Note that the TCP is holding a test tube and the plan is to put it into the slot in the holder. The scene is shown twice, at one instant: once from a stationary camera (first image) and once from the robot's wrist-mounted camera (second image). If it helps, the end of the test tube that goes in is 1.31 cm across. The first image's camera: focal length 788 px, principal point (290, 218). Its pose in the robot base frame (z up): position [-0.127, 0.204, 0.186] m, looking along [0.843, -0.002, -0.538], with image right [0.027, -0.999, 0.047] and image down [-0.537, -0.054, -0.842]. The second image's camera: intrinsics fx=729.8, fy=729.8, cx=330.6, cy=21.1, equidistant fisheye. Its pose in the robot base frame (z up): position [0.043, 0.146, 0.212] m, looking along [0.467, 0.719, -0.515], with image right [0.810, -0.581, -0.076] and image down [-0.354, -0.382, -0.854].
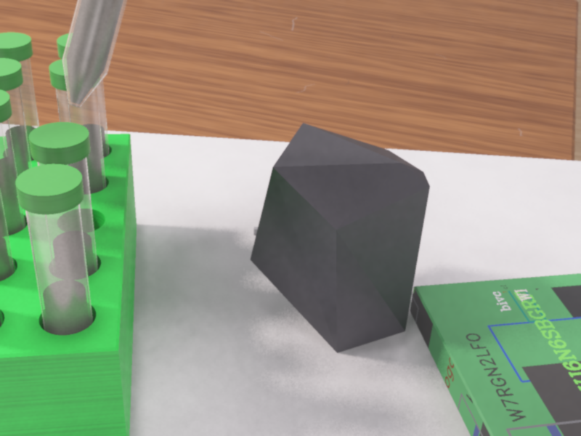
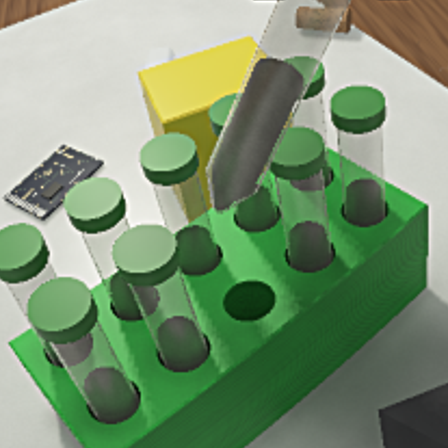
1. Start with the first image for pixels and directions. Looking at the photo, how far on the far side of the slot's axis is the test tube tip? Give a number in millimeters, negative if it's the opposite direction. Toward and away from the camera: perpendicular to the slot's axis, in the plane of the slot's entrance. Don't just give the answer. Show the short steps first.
The first image: leading end at (74, 105), slot at (81, 220)
The second image: leading end at (218, 209), slot at (249, 300)
Let g be the gap along the axis, d the offset away from the first image's camera, and s the offset to the right in the first image
s ≈ 1.8 mm
In the first image it looks 34.1 mm out along the axis: 0.85 g + 0.53 d = 34.1
In the second image it looks -1.8 mm across the axis (right is positive): 0.8 d + 0.6 s = -1.8
Solving: g = 42.4 mm, d = -3.6 mm
Answer: -3.6

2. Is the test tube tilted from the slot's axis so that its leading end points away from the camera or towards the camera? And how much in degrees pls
18° towards

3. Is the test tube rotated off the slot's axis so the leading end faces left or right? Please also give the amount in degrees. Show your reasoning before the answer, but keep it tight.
Leading end at (74, 105)
20 mm back along its center line: (92, 39)
If it were straight, that would be at (67, 40)
The difference has a component of 25.2 px right
At about 3.6 px/mm, that's 25.2 / 3.6 = 7.0 mm
Its top leans asin(7.0 / 20) = 20° that way, so its leading end points left
Answer: 20° left

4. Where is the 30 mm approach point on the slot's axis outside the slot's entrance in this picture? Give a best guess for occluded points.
(72, 138)

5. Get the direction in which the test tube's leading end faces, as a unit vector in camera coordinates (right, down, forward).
[-0.30, 0.94, 0.16]

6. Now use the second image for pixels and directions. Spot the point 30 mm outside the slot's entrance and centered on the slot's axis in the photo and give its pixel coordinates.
(231, 231)

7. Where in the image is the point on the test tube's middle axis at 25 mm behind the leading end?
(251, 136)

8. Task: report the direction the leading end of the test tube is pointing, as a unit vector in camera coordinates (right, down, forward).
[-0.38, 0.80, 0.46]

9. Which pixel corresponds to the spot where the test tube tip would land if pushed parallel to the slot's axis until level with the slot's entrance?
(245, 311)

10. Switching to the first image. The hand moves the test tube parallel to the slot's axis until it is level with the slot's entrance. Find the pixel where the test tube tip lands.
(87, 226)
